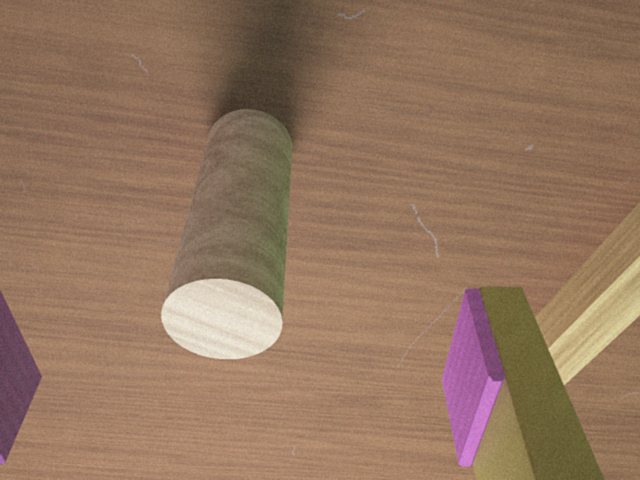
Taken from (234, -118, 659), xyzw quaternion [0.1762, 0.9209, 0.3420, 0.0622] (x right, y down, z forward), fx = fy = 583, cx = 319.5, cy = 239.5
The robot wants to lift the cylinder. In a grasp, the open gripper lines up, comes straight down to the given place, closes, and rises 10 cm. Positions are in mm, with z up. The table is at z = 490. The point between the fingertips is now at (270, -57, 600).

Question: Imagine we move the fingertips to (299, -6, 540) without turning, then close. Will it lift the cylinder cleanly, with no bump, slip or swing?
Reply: No

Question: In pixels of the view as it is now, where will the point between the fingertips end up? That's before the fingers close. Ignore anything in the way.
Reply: (251, 307)

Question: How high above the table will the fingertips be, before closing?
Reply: 50 mm
